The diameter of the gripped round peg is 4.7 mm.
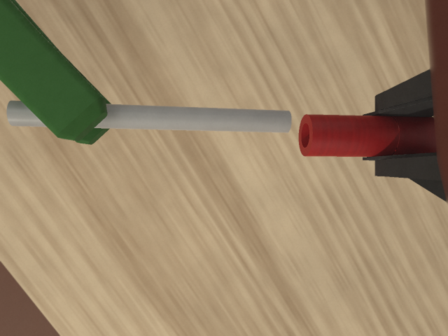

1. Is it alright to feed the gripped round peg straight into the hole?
Not yet. Tilt the gripped round peg's rear end 4° away from the camera, pivoting on its leading end. Move the gripped round peg 2.8 mm down in the image. Then slide it straight in.
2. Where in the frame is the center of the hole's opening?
(305, 135)
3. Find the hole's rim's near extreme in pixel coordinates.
(309, 135)
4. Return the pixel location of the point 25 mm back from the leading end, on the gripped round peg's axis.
(167, 118)
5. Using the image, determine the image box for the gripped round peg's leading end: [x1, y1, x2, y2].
[283, 110, 291, 132]
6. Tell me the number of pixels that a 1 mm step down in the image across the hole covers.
4.7
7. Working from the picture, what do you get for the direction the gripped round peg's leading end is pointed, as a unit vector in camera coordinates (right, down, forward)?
[0.98, 0.01, 0.17]
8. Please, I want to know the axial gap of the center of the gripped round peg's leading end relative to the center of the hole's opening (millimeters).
3.8
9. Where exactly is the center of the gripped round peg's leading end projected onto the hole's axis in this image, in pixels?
(287, 135)
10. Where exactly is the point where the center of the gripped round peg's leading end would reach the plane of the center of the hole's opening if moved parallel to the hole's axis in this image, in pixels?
(305, 122)
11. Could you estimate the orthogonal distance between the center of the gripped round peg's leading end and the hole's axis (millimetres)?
2.8
